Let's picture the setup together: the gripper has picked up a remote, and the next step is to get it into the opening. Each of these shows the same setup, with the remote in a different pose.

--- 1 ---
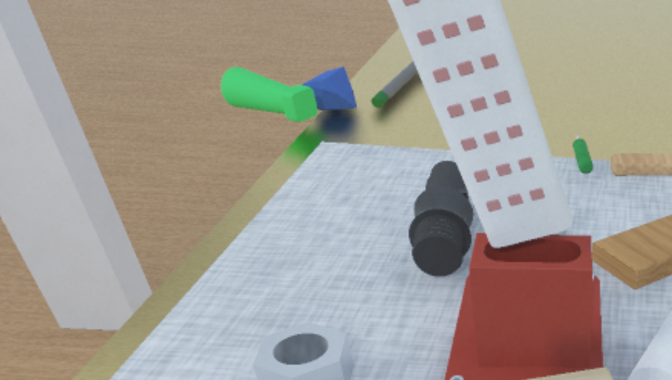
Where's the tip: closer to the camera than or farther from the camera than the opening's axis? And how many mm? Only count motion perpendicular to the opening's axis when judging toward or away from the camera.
farther, 5.6 mm
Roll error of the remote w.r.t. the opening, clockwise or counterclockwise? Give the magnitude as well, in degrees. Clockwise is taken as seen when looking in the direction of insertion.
0.0°
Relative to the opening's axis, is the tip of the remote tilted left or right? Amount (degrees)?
right, 17.1°
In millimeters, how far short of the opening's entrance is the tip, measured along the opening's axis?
5.4 mm

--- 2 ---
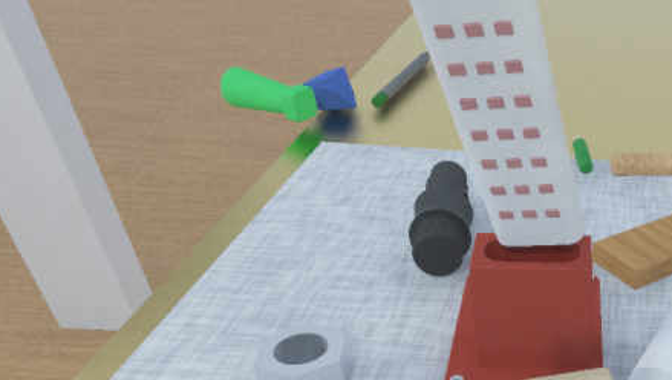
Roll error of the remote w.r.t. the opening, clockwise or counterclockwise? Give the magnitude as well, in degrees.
clockwise, 5.7°
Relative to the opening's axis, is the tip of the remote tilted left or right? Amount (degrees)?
right, 10.4°
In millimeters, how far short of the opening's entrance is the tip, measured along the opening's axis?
8.5 mm

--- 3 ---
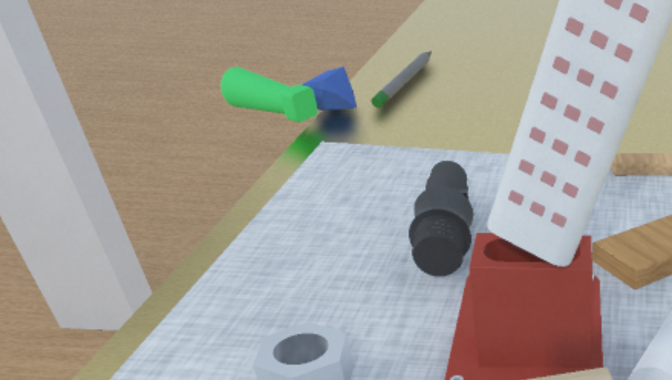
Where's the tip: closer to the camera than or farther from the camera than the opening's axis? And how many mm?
closer, 9.7 mm
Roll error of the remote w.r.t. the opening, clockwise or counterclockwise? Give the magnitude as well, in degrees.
clockwise, 19.2°
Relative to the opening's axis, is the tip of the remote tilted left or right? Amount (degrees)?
left, 19.5°
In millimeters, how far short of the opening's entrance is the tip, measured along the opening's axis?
9.2 mm

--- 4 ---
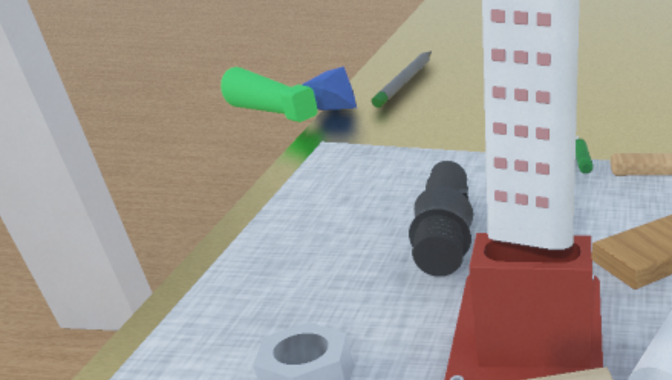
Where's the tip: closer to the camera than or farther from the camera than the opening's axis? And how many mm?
farther, 0.5 mm
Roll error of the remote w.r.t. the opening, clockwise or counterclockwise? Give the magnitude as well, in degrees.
clockwise, 22.9°
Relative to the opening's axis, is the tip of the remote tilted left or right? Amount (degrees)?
left, 2.1°
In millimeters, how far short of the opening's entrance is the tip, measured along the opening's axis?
4.4 mm

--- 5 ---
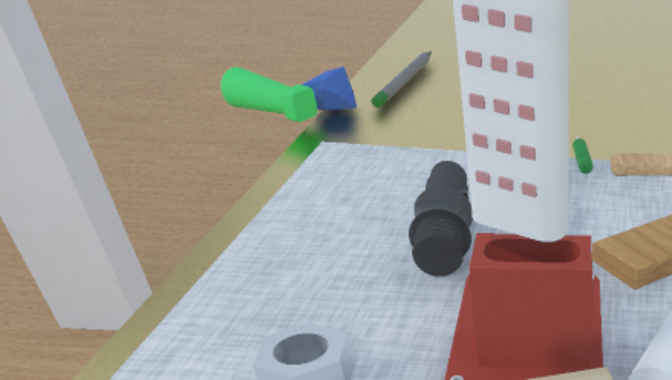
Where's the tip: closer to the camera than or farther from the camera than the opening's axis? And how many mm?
closer, 29.2 mm
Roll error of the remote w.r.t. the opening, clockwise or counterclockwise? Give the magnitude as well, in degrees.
clockwise, 27.5°
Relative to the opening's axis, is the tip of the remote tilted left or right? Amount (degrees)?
0.0°
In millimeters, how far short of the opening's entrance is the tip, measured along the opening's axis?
27.2 mm

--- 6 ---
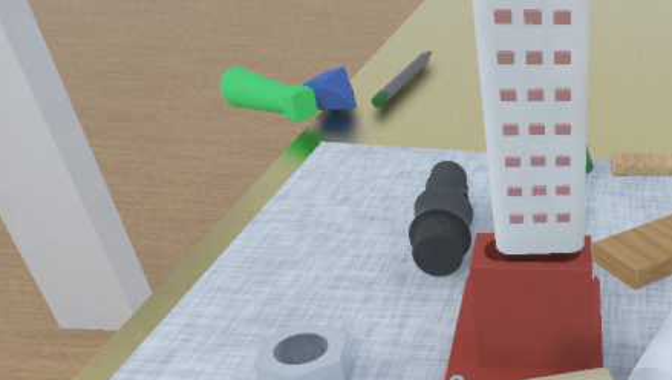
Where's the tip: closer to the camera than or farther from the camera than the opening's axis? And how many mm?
closer, 1.2 mm
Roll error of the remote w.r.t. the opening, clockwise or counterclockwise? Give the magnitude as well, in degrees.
counterclockwise, 4.9°
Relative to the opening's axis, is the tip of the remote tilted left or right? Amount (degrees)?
right, 0.5°
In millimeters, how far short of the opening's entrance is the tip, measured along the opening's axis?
4.6 mm

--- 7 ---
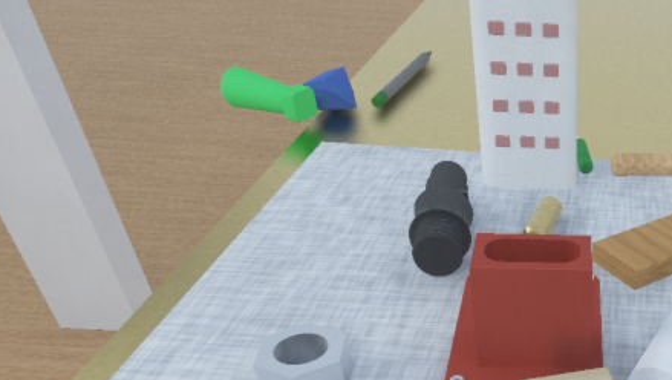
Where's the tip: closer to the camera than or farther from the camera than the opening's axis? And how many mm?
0.0 mm
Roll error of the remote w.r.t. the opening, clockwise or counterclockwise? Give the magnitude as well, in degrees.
0.0°
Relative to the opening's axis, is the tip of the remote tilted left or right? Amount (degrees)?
0.0°
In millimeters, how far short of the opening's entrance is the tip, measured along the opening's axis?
29.3 mm
